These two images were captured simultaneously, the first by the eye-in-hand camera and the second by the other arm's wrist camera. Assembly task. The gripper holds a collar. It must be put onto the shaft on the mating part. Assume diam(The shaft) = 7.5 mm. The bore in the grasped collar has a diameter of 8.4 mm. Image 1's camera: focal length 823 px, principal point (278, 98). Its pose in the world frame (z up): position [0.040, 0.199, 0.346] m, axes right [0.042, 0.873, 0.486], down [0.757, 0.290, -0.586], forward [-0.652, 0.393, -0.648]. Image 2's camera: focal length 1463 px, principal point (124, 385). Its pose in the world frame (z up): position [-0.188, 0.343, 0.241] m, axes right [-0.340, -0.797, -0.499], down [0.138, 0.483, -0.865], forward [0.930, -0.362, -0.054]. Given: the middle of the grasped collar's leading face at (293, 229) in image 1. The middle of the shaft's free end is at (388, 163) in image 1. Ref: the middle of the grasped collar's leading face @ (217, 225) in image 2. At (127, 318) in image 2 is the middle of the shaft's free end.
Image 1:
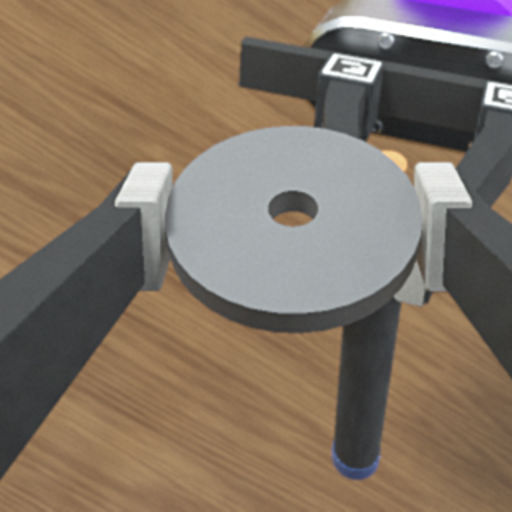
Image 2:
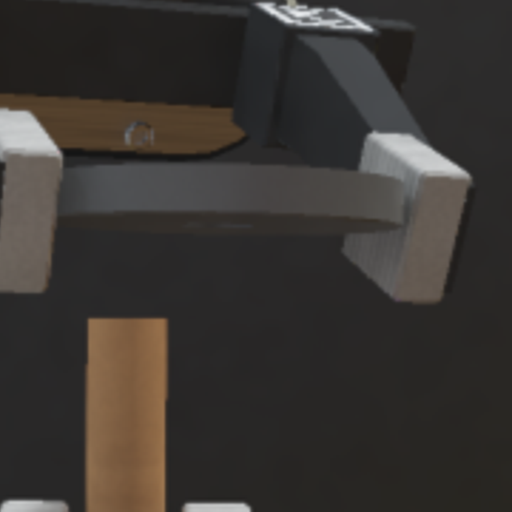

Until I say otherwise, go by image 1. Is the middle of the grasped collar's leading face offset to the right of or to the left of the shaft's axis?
Left

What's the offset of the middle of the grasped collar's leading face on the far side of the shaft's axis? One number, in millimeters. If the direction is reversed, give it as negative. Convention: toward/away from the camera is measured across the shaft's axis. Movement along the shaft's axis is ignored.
-30.4

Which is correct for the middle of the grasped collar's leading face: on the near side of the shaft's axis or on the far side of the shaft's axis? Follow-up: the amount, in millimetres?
30.4 mm to the near side

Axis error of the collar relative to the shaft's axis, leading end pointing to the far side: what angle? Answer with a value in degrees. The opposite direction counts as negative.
-1
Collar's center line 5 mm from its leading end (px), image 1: (293, 209)
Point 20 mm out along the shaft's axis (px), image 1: (397, 86)
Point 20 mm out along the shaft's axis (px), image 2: (129, 107)
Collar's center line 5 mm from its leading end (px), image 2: (219, 182)
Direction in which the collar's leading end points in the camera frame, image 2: [-0.02, 1.00, 0.05]
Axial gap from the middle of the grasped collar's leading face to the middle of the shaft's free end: 11.1 mm
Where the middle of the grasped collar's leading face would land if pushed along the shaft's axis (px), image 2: (216, 319)
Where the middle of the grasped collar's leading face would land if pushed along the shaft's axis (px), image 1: (292, 271)

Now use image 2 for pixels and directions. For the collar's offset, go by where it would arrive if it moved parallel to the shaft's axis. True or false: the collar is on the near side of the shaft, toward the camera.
False
